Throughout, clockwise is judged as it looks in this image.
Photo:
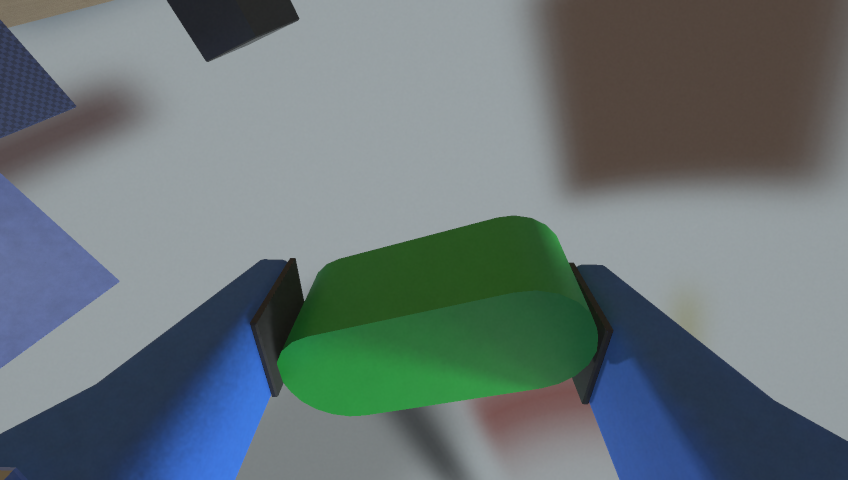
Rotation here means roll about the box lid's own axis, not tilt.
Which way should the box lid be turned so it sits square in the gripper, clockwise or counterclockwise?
Clockwise
